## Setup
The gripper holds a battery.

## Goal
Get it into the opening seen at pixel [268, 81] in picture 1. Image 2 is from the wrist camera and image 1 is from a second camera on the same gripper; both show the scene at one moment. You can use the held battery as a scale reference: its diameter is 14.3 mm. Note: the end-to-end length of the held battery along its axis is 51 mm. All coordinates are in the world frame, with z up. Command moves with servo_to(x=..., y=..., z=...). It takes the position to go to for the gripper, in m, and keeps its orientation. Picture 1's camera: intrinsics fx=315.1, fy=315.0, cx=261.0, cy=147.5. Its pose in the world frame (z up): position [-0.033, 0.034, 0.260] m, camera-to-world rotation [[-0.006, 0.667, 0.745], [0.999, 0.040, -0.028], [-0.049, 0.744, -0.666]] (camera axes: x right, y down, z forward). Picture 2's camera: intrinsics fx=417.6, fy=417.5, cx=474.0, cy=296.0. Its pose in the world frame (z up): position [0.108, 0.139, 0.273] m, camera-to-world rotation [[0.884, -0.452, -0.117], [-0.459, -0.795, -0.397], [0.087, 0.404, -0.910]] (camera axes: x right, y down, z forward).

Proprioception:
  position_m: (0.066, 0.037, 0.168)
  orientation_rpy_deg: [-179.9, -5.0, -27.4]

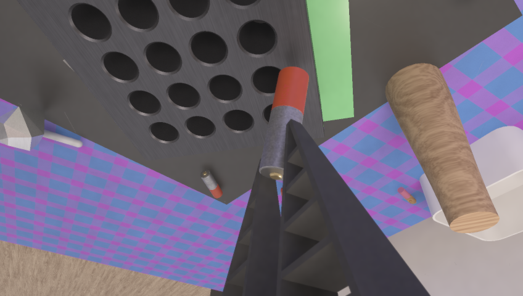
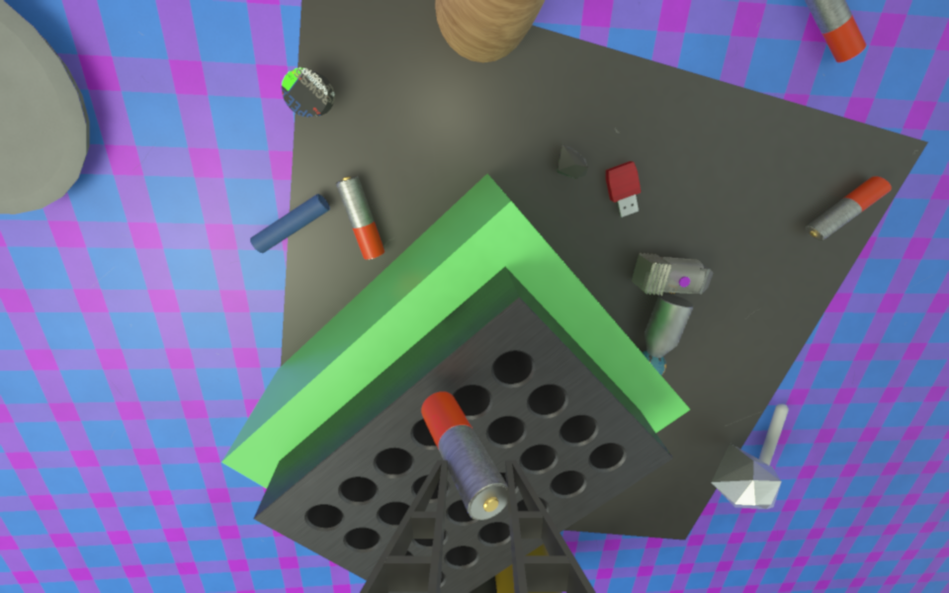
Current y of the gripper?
0.037
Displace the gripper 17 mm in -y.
servo_to(x=0.066, y=0.020, z=0.168)
